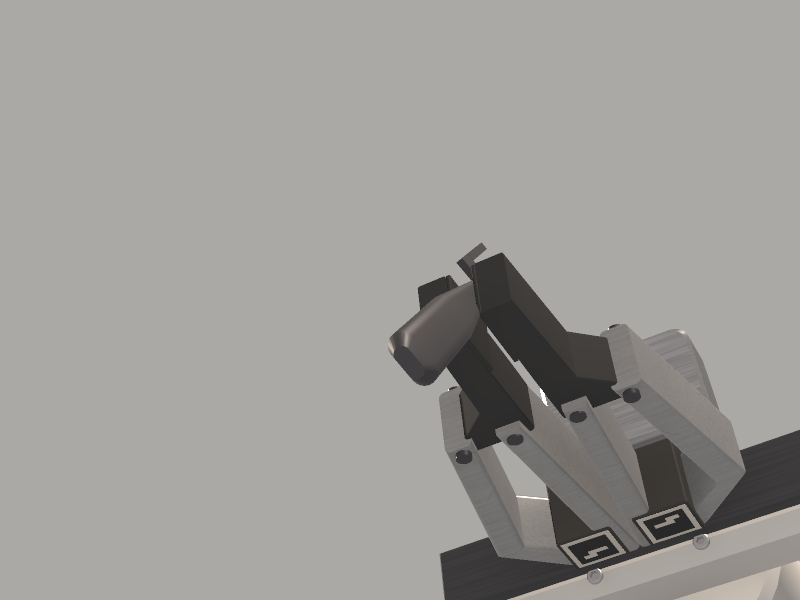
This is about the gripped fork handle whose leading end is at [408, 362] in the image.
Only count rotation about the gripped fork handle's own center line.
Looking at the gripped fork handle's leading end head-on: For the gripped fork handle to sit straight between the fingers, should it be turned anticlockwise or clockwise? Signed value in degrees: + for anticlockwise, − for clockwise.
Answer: -17.1

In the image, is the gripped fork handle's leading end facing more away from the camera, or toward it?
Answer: toward

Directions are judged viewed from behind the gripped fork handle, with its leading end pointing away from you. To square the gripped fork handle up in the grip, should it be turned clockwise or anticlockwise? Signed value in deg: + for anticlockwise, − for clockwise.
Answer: +17.1

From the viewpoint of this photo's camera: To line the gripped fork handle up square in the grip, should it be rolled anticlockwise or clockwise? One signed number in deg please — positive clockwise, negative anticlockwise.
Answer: +17.1

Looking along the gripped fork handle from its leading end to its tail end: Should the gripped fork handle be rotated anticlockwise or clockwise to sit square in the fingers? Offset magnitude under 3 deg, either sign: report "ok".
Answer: clockwise
